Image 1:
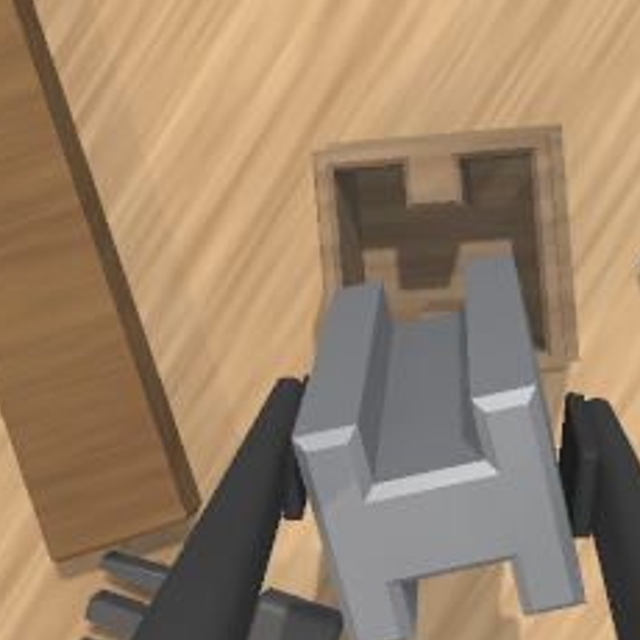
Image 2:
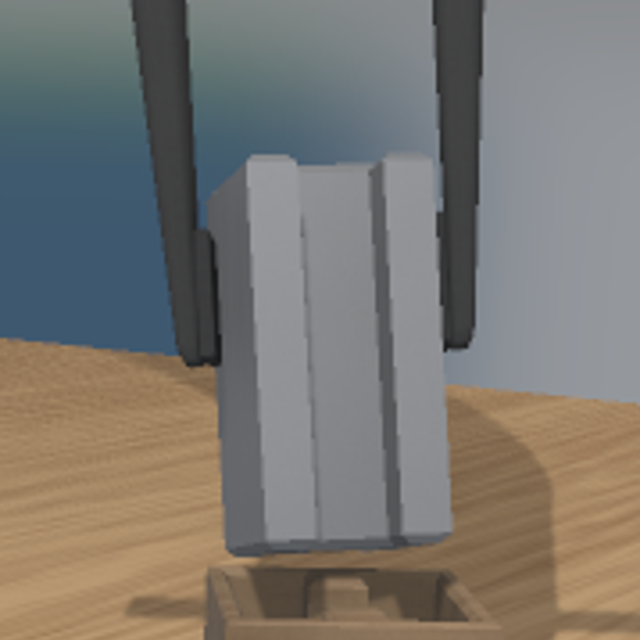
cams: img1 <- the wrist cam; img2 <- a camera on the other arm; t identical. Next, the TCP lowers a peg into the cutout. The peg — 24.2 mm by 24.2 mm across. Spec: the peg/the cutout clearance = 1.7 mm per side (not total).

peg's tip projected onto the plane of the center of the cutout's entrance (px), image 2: (334, 574)
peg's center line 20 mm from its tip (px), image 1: (443, 409)
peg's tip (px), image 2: (335, 550)
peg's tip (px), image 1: (443, 350)

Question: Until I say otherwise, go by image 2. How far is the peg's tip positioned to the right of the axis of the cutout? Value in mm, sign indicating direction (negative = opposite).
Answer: -1.7

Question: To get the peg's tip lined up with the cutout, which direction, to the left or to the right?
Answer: right

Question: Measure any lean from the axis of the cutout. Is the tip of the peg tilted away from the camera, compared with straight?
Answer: No

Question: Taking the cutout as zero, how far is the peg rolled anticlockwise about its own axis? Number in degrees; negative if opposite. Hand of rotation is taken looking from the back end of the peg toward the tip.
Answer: 8
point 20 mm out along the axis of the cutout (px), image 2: (354, 435)
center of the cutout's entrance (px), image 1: (438, 260)

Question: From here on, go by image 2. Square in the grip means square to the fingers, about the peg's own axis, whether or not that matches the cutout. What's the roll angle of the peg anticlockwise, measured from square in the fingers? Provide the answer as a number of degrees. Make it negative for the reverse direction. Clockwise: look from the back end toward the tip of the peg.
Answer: 17
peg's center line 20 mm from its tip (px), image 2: (327, 396)
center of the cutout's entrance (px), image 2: (346, 593)
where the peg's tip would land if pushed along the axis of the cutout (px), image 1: (445, 347)

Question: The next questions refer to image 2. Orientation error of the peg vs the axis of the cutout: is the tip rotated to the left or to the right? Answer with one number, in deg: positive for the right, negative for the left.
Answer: 6

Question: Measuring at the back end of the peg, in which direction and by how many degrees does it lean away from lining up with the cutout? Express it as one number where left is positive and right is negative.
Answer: +6°

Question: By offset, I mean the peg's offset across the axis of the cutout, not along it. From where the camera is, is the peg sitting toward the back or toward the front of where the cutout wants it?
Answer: back

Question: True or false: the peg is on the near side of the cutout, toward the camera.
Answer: False
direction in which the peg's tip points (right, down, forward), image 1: [-0.02, -0.25, 0.97]
